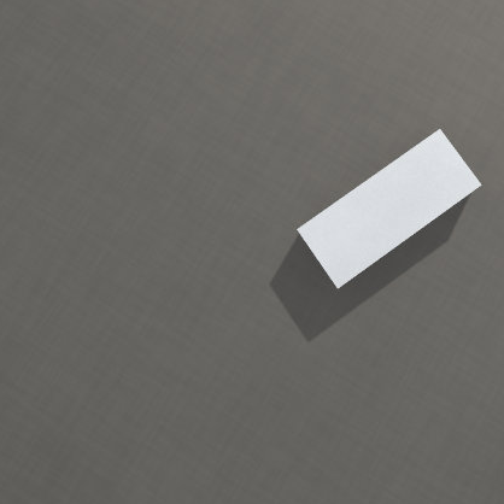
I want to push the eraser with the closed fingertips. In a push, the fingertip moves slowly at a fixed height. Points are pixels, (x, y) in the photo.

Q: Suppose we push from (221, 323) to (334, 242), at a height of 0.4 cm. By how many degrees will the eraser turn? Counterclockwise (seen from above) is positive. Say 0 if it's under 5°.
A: 0
